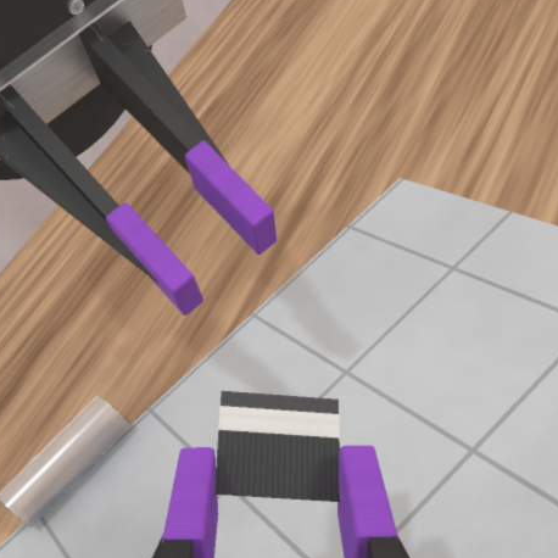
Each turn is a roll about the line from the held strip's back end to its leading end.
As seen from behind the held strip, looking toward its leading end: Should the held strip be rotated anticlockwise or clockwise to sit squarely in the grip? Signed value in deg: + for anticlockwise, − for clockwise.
6
